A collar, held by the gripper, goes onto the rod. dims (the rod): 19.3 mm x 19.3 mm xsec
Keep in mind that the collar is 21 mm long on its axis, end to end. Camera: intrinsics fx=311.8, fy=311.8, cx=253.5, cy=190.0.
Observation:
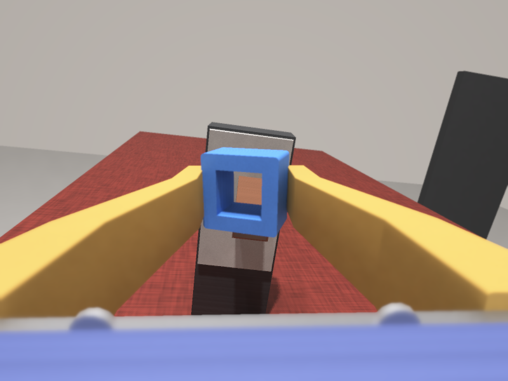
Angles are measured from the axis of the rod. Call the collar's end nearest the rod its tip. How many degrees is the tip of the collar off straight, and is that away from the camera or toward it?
3°, away from the camera
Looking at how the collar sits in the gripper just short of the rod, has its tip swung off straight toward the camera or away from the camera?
Its tip has swung 3° away from the camera.
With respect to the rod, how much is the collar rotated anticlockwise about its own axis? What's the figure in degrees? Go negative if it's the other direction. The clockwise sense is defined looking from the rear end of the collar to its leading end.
8
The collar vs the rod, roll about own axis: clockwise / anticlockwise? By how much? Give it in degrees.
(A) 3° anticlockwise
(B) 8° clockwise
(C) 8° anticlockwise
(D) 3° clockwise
C
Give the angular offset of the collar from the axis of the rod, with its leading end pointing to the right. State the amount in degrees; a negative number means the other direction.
19
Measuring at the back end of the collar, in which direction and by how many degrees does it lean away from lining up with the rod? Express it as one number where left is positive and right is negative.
+19°
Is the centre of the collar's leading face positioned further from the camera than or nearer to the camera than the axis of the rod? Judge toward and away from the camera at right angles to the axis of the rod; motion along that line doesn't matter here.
Nearer
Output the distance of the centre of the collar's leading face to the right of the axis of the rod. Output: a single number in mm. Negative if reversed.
1.6
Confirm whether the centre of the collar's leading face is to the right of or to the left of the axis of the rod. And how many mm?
Right, 1.6 mm
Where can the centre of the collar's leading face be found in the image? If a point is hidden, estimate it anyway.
[253, 183]
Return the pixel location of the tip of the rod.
[252, 224]
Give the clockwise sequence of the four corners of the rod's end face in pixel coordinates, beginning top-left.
[238, 207], [270, 211], [265, 240], [234, 236]
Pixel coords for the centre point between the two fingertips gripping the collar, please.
[246, 187]
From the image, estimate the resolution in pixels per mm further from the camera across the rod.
1.8
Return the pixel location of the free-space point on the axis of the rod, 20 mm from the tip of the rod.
[252, 241]
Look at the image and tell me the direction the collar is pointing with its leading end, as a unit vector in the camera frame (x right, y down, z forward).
[0.30, -0.25, 0.92]
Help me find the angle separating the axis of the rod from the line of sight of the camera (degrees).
24°
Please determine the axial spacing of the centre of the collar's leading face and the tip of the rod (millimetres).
7.3 mm
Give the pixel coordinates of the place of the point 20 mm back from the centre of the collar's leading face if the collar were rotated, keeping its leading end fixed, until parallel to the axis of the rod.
[254, 197]
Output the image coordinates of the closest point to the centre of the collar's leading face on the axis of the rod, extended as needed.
[252, 230]
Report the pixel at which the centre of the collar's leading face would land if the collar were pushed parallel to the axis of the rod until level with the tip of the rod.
[253, 179]
